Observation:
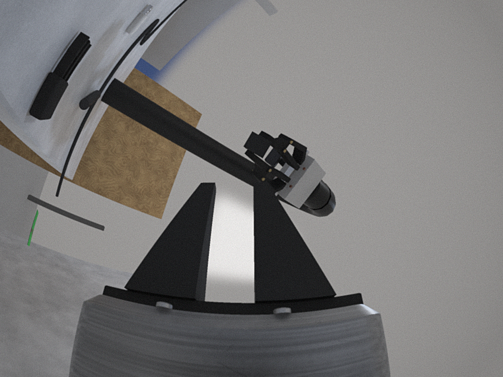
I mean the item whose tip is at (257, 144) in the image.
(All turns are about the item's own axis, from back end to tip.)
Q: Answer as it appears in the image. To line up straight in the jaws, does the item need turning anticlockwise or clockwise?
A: Clockwise
